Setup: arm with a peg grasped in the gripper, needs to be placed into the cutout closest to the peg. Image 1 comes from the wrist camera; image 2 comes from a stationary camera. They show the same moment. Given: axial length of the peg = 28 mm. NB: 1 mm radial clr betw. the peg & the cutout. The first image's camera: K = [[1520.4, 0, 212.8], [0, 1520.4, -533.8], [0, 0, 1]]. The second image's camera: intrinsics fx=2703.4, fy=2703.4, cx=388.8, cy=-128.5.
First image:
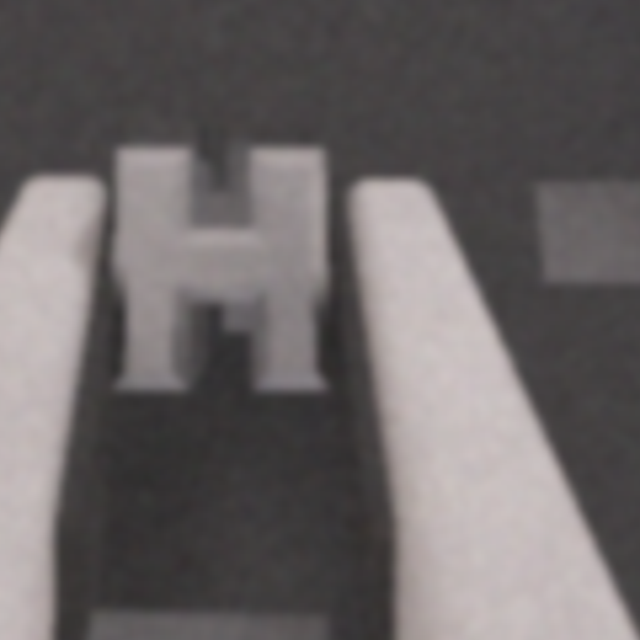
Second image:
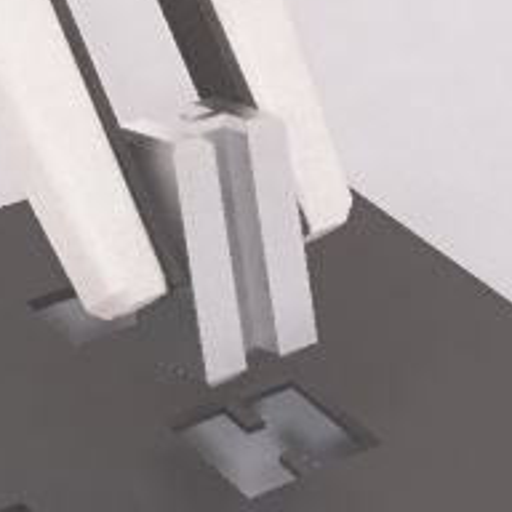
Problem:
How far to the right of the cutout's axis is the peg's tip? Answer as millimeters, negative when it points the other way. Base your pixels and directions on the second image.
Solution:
-5
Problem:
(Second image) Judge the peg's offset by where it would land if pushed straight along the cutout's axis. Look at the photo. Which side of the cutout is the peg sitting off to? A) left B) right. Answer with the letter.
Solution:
A
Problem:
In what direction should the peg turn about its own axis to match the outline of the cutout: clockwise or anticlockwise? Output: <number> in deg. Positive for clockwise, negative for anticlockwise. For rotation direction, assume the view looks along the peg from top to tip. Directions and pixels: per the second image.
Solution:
0
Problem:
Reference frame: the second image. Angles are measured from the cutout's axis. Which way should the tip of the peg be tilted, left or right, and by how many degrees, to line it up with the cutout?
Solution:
Left, 8 degrees
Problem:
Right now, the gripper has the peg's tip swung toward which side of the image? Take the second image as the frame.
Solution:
Right
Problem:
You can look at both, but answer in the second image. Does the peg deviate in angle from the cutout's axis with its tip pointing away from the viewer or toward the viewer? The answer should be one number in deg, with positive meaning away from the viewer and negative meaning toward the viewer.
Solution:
-12
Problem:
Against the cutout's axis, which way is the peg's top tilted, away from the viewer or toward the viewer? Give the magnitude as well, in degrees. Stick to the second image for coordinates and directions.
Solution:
Away, 12 deg
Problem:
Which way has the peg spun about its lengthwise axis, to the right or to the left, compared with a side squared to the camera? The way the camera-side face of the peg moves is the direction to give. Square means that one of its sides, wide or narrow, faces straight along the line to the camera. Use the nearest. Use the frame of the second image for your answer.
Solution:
Right
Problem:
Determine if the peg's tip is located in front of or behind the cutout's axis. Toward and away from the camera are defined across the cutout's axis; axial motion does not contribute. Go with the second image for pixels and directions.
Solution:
Behind
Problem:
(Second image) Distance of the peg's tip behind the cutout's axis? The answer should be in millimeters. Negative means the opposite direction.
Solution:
3
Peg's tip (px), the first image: x=234, y=260
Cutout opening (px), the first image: x=211, y=224
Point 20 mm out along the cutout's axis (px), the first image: x=201, y=153
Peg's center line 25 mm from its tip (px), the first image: x=221, y=265
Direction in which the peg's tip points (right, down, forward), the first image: [0.05, 0.45, 0.89]
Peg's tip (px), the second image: x=229, y=356
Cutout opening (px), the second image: x=272, y=431
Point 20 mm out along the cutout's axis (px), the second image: x=271, y=277
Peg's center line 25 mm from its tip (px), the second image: x=197, y=141
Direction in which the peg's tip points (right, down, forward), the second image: [0.13, 0.97, 0.19]
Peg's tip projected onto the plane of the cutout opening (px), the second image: x=230, y=417
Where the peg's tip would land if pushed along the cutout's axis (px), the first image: x=237, y=285
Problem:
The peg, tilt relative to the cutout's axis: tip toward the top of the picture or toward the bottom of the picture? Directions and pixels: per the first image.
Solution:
Up
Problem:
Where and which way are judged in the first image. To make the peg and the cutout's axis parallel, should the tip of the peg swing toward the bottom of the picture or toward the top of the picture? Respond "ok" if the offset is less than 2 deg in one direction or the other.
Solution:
Down
